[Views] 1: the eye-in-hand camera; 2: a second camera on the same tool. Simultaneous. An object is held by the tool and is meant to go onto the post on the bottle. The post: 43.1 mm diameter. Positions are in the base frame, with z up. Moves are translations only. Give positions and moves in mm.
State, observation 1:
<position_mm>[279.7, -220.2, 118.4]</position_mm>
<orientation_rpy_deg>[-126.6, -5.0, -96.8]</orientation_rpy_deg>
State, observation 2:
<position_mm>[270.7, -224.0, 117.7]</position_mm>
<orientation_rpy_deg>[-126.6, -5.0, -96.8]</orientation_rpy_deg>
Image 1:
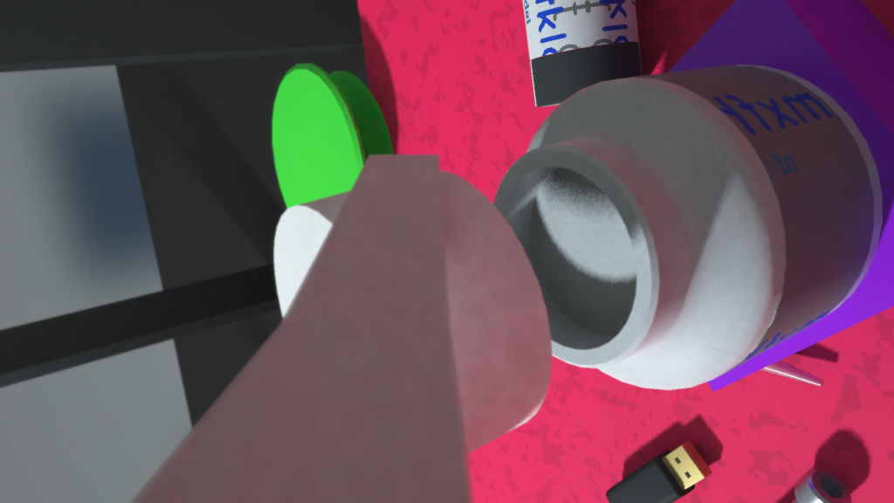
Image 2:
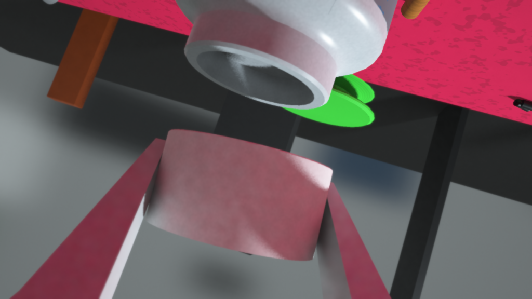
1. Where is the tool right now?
[270.7, -224.0, 117.7]
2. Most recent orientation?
[-126.6, -5.0, -96.8]
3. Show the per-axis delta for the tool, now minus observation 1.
[-9.0, -3.8, -0.7]
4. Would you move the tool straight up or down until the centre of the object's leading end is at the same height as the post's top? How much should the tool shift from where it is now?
[0.0, 0.0, -19.1]
